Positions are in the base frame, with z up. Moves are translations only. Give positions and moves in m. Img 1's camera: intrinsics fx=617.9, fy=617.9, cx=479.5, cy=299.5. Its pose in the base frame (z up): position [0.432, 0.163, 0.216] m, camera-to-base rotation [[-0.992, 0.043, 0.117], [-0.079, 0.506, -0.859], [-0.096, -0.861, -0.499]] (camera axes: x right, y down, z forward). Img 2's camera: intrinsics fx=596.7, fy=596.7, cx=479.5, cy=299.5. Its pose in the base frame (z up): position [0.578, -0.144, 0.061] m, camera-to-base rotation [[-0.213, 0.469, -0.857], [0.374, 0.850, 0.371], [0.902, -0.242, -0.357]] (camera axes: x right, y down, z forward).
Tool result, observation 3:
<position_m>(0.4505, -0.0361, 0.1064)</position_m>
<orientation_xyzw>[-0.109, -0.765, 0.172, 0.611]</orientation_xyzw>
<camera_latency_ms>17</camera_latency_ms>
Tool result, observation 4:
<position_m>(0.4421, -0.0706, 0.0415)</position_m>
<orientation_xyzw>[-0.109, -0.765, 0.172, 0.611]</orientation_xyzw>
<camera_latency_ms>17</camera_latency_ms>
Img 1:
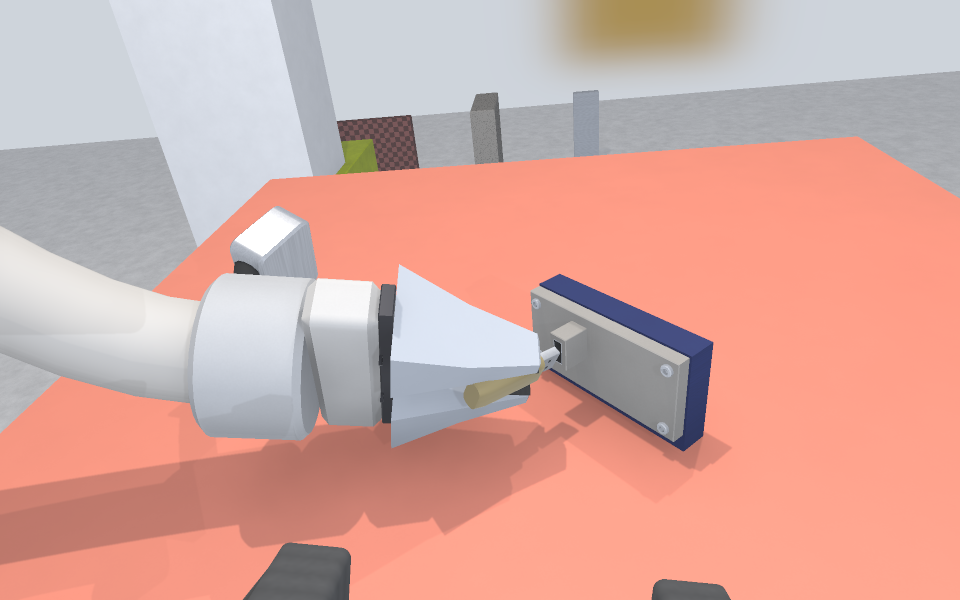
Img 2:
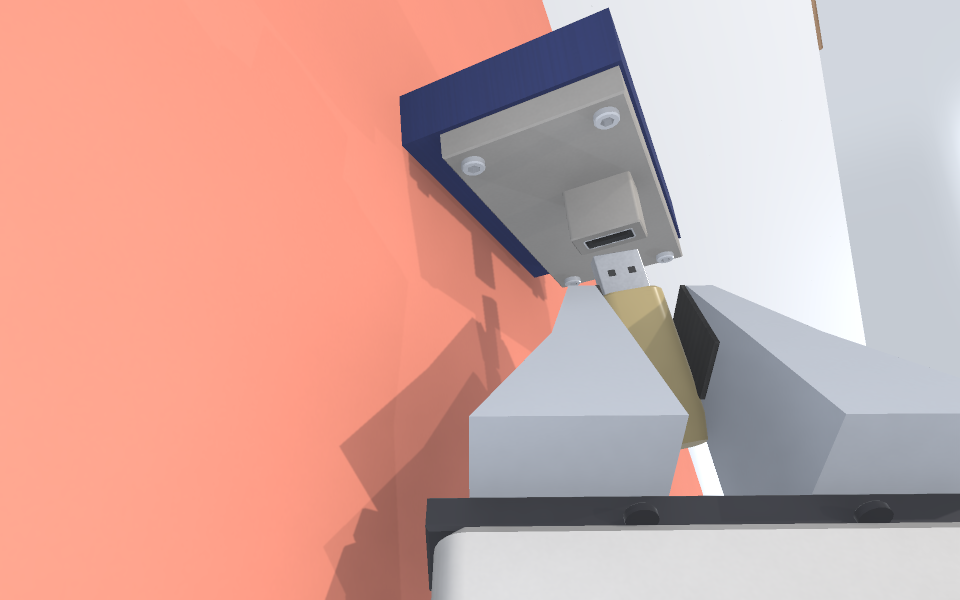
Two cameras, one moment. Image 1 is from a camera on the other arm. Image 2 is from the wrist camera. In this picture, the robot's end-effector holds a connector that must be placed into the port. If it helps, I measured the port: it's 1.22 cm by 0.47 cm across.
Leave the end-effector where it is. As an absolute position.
(0.4421, -0.0706, 0.0415)
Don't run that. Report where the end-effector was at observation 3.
(0.4505, -0.0361, 0.1064)
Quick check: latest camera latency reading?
17 ms
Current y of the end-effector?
-0.0706
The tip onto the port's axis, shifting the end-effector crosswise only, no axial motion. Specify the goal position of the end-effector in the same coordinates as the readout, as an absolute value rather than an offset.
(0.4431, -0.0717, 0.0415)
